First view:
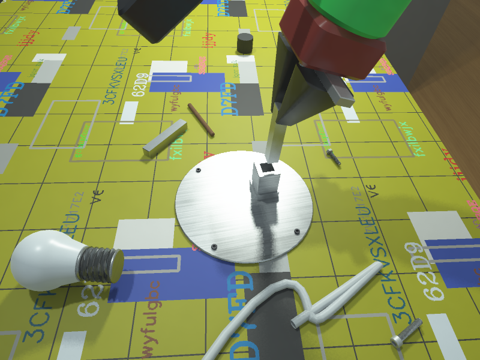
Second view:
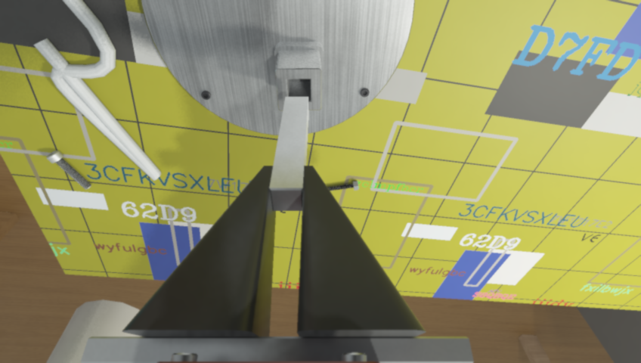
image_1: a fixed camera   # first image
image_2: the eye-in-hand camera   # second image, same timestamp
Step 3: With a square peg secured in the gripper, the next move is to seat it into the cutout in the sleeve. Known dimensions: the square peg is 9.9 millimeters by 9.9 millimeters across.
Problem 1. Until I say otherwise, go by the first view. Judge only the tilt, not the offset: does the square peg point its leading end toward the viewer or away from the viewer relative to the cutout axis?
away
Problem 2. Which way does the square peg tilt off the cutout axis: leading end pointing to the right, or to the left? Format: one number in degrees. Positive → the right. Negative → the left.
-2
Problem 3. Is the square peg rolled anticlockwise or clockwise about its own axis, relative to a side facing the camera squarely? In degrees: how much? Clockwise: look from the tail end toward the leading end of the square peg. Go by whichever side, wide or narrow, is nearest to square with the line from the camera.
Hard to tell from this view: somewhere between 6° anticlockwise and 36° anticlockwise. A closer look or another angle would help.
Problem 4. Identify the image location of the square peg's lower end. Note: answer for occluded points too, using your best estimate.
[271, 159]
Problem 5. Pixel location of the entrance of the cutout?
[267, 167]
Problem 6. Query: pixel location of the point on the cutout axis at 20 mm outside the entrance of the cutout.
[269, 151]
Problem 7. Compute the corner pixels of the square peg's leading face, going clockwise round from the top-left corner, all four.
[265, 156], [274, 155], [277, 162], [267, 163]
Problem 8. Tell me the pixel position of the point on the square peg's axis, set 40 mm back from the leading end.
[278, 125]
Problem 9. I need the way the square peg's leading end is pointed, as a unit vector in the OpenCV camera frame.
[-0.07, 0.62, 0.78]
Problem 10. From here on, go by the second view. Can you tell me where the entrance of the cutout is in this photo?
[299, 90]
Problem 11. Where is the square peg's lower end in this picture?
[297, 106]
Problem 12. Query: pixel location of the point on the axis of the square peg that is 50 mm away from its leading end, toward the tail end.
[289, 179]
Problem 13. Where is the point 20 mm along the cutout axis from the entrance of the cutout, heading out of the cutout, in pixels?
[298, 111]
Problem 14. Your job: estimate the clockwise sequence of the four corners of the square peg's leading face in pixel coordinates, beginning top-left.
[286, 97], [307, 97], [307, 115], [288, 115]
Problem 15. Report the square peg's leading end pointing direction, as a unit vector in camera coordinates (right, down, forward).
[0.00, -0.65, 0.76]
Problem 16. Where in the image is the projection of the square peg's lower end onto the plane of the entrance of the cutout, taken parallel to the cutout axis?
[297, 95]
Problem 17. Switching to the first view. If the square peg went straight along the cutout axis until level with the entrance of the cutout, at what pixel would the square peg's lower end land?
[270, 167]
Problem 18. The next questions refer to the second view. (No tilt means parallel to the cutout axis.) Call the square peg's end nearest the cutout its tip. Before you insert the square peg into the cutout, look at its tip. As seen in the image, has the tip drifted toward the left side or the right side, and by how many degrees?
The right side, 2 degrees
